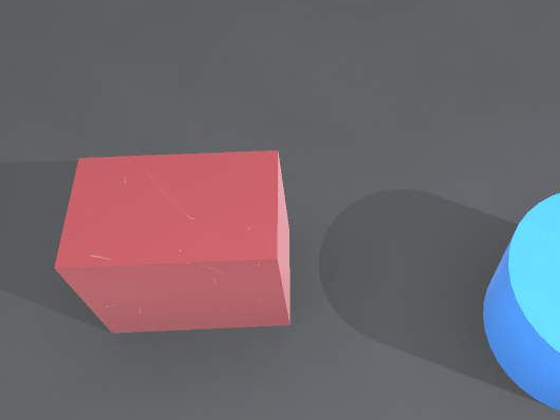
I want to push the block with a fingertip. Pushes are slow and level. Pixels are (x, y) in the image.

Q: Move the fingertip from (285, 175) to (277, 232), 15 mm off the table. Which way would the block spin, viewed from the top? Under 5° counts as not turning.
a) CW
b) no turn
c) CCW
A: a
